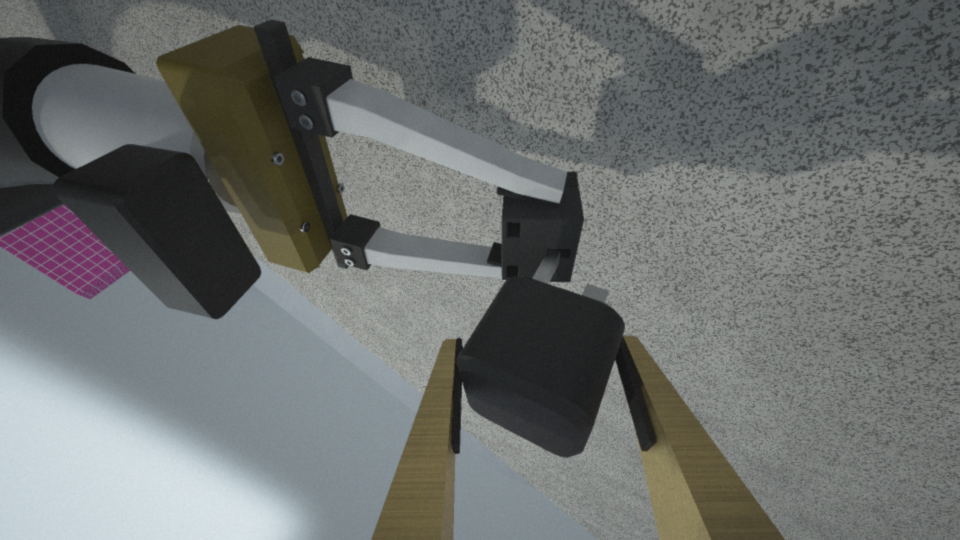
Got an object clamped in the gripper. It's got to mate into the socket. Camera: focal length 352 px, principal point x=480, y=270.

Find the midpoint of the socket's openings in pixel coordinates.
x=538, y=253
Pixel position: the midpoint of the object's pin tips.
x=577, y=283
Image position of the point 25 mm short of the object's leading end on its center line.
x=552, y=335
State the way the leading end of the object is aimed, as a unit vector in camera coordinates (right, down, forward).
[0.48, -0.68, 0.56]
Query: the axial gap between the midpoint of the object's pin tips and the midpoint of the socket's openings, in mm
6.8
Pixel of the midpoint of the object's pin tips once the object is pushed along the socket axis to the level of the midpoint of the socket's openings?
x=575, y=269
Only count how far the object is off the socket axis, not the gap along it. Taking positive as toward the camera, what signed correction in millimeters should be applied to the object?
+10.5 mm
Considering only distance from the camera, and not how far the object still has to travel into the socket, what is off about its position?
It is too far from the camera
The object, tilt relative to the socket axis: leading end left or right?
right
